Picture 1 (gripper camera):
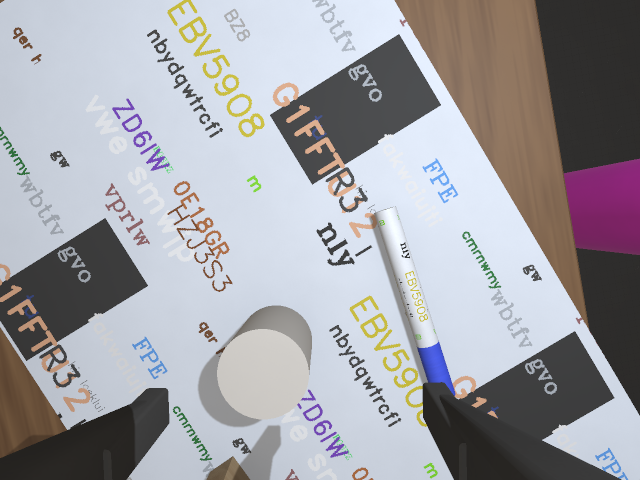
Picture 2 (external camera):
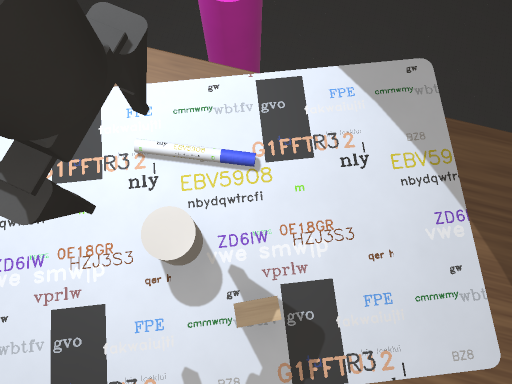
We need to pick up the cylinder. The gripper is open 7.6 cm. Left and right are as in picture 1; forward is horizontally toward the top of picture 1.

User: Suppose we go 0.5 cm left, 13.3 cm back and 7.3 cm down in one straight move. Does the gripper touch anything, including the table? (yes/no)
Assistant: no
